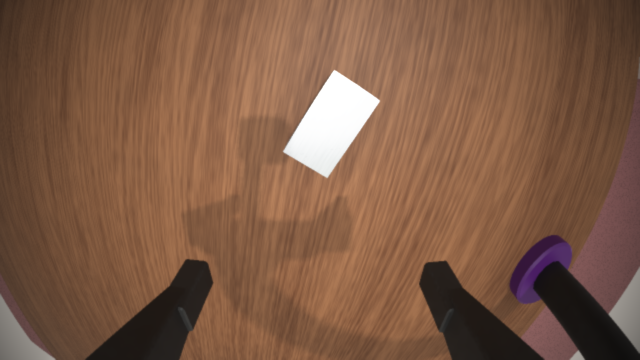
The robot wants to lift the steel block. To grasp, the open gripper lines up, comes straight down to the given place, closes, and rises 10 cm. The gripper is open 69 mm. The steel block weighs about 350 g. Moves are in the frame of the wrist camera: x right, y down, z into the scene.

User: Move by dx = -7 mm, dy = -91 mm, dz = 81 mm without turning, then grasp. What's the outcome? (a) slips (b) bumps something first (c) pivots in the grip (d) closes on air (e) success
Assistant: b
